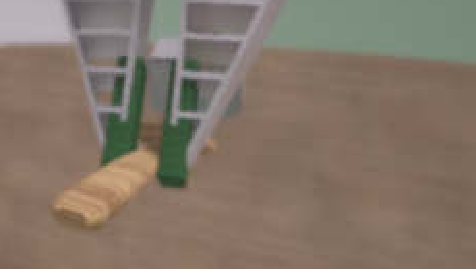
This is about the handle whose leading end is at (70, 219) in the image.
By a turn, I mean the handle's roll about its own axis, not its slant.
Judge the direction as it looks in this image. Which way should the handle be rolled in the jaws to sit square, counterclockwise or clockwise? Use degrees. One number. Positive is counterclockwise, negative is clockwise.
+10.6
